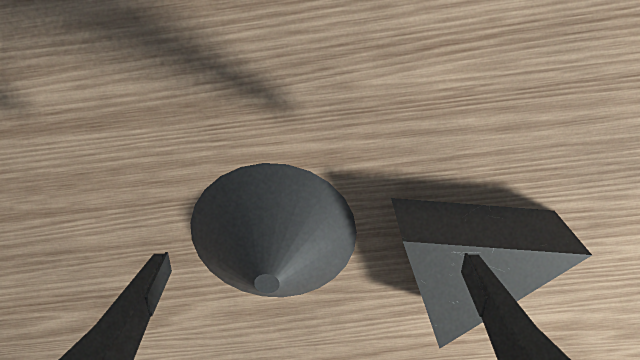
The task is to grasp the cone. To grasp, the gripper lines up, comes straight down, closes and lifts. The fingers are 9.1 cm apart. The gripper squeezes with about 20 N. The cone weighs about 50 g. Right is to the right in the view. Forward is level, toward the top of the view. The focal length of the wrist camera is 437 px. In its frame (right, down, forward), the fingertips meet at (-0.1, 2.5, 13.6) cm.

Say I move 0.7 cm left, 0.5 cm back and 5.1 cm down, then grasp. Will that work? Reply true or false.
false

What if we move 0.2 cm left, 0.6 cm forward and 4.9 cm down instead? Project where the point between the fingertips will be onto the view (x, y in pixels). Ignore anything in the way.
(312, 171)
